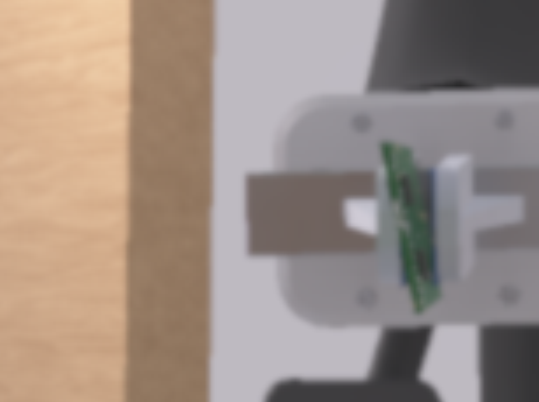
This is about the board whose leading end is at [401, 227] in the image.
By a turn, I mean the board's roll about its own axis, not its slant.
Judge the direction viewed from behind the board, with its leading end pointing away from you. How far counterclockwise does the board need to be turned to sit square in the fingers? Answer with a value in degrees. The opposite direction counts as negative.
10
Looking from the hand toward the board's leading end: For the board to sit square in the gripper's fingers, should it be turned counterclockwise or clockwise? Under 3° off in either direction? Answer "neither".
counterclockwise
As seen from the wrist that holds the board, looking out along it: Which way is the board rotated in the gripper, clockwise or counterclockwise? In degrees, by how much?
clockwise, 10°
